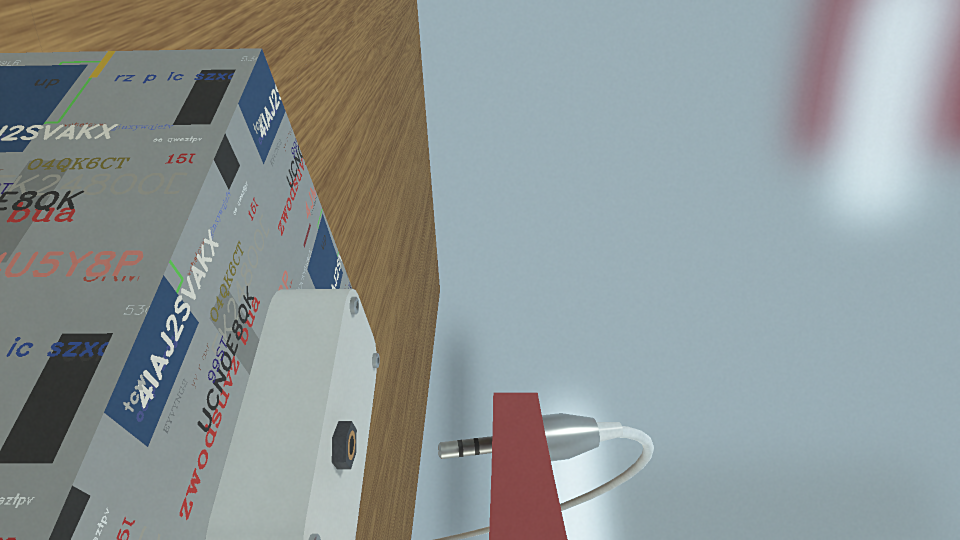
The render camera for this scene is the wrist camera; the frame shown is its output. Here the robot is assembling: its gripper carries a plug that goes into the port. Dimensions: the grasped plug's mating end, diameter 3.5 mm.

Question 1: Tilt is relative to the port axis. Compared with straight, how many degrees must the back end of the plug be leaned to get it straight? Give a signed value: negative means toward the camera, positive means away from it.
-7°
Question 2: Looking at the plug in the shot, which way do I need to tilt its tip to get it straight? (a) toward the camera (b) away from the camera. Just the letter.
b
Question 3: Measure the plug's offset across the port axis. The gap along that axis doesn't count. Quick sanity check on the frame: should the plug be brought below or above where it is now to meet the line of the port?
Above
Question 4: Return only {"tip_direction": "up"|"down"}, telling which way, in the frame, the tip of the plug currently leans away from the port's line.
{"tip_direction": "down"}
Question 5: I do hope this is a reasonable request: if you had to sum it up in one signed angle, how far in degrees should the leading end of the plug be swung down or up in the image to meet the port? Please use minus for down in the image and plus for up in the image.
+6°
